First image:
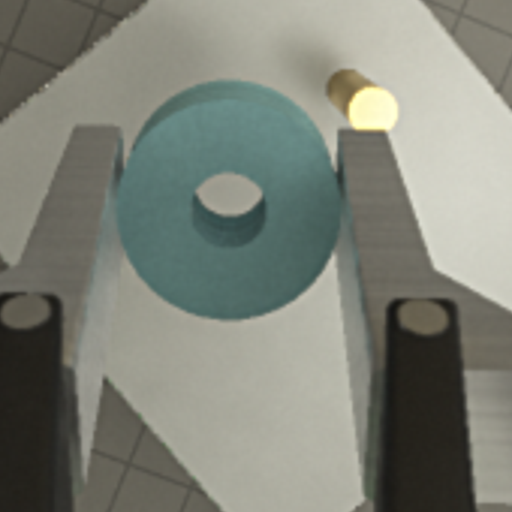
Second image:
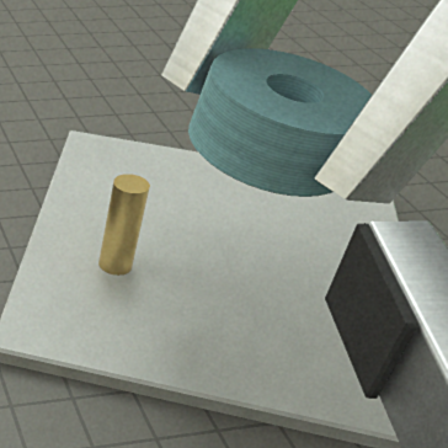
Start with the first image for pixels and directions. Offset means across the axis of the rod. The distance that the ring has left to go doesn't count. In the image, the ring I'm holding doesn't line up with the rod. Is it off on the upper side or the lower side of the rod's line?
lower

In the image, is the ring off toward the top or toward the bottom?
Bottom

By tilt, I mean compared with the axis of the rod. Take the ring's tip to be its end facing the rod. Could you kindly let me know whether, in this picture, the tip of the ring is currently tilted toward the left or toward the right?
The tip is tilted toward the right.

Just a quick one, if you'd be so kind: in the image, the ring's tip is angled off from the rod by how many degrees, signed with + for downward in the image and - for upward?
-3.2°

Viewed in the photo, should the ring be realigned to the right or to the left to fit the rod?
Right

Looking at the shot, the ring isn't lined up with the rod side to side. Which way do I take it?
Right
